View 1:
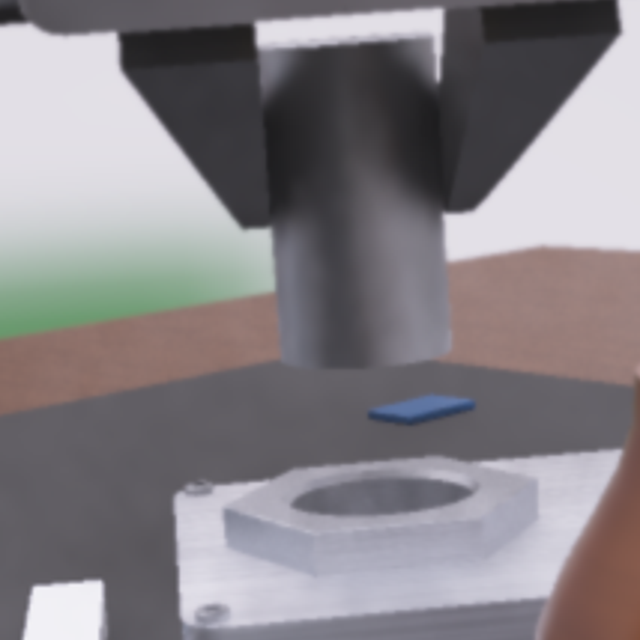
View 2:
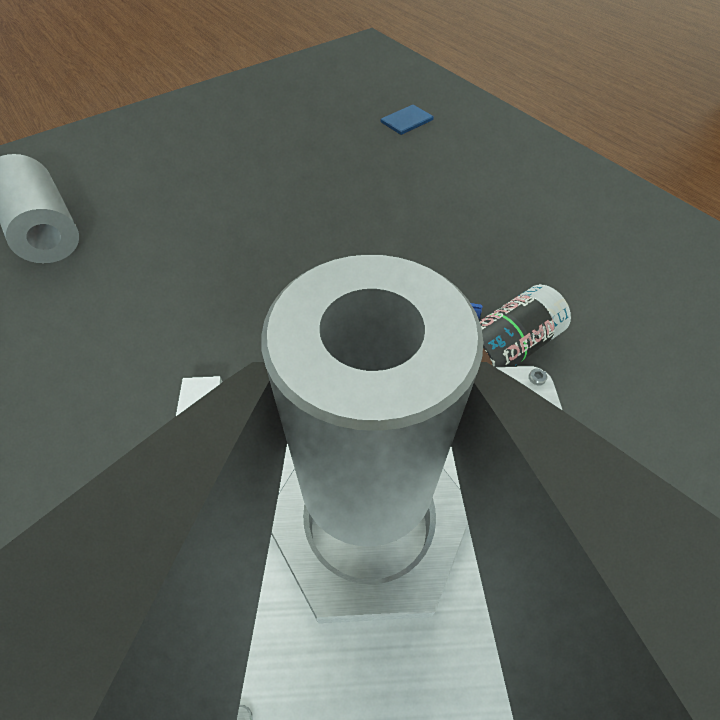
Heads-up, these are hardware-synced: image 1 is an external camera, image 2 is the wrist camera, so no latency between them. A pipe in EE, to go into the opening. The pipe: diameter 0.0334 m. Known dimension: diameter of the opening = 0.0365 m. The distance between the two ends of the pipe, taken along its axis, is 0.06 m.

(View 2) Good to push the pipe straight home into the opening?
Yes. It's lined up and straight, so slide it straight in.
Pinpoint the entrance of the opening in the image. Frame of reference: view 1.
(380, 491)
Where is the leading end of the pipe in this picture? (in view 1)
(366, 353)
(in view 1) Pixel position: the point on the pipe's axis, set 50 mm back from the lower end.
(348, 91)
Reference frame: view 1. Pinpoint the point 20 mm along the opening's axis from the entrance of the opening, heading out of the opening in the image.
(374, 392)
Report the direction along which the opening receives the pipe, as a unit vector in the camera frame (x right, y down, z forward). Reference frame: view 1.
[0.07, 0.96, 0.28]
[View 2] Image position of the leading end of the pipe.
(367, 477)
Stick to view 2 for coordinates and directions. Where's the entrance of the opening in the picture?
(369, 512)
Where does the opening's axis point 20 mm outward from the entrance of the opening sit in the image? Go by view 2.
(370, 488)
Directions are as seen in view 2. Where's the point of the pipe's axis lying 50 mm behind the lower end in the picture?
(370, 364)
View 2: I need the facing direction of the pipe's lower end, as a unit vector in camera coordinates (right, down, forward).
[0.00, 0.58, 0.82]
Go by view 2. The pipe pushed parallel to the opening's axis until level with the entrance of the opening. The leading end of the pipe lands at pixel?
(366, 512)
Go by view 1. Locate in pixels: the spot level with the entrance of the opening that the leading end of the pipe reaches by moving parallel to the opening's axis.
(375, 491)
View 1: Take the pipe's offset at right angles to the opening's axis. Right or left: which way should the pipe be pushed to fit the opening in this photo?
It should be pushed to the right.
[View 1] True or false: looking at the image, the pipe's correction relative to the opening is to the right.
True
